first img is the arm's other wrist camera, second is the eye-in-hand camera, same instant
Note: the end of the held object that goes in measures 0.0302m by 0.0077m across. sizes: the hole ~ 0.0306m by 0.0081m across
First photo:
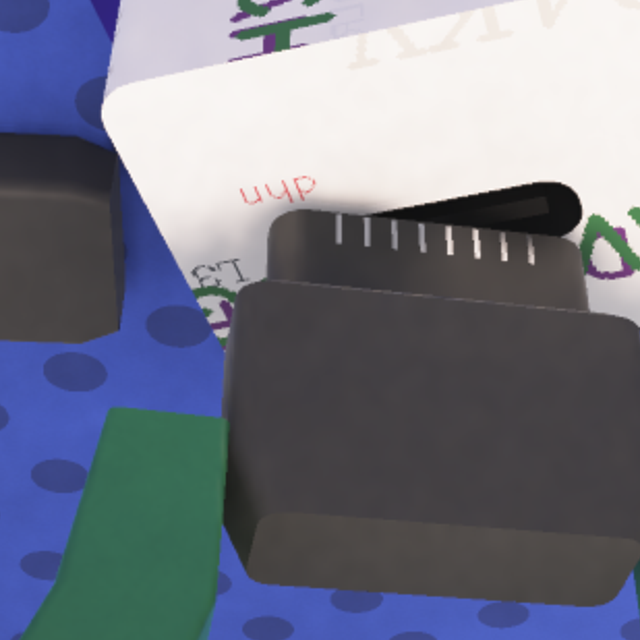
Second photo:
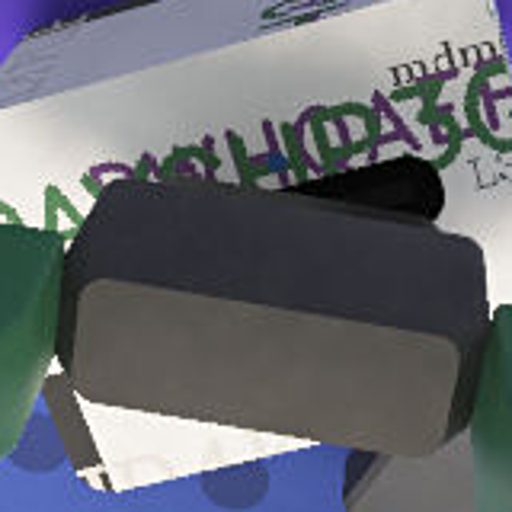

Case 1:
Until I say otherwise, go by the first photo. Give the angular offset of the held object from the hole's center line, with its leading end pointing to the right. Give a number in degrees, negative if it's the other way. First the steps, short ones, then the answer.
Leading end at [426, 247]
30 mm back along its center line: [442, 525]
If it were straight, that would be at [437, 517]
The difference has a component of 4.1 px to the right
At about 12.23 px/mm, that's 4.1 / 12.23 = 0.3 mm
Its back end leans asin(0.3 / 30) = 1° that way, so its leading end points to the left
Answer: -1
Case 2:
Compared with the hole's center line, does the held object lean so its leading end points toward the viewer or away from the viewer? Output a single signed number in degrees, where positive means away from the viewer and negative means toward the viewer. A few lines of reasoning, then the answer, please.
If it were straight, the held object would be seen about 47° from end-on
It's seen about 49° from end-on
Its back end leans 49 - 47 = 2° away from the viewer, so its leading end points toward the viewer
Answer: -2
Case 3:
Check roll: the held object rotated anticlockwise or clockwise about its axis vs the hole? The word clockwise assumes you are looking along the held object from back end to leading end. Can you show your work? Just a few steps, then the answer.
Across its leading end, its midline runs from [268, 231] to [578, 264]
Matched to the hole, that would run from [275, 276] to [582, 218]
So it's rolled about 26° clockwise
Answer: Clockwise
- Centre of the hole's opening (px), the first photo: [424, 234]
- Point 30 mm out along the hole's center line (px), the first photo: [435, 498]
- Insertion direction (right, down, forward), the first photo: [-0.01, -0.70, 0.71]
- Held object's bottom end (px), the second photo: [294, 229]
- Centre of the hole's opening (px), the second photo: [297, 222]
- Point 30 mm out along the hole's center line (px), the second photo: [275, 355]
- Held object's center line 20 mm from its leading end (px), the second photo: [277, 306]
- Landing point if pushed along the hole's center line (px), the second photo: [296, 222]
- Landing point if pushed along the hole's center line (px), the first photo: [425, 233]
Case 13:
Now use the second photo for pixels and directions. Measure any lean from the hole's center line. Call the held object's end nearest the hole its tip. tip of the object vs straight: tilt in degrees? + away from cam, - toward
+2°
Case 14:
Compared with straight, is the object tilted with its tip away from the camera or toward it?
It's tilted with its tip away from the camera.
